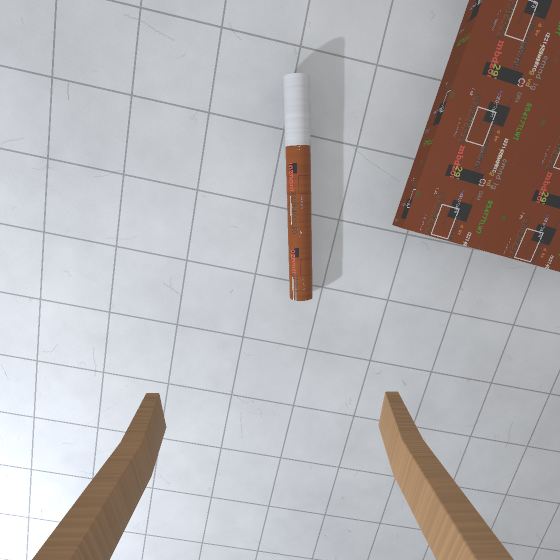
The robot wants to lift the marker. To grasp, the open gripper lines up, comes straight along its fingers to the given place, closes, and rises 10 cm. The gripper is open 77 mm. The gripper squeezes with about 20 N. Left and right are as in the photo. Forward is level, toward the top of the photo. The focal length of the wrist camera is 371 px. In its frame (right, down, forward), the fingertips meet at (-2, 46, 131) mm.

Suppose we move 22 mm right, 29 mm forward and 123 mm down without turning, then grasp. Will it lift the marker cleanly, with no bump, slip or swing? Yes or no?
No

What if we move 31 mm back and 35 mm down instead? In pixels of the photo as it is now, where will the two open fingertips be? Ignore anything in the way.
(190, 425) and (355, 423)

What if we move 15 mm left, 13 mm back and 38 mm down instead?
(156, 387) and (325, 386)

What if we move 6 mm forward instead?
(161, 396) and (382, 395)

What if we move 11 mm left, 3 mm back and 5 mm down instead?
(138, 409) and (348, 407)

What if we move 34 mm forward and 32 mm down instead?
(178, 291) and (365, 291)

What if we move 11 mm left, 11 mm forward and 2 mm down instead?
(129, 379) and (349, 378)

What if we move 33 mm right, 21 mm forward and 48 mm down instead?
(259, 309) and (424, 309)

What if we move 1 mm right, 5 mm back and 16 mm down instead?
(177, 398) and (371, 397)
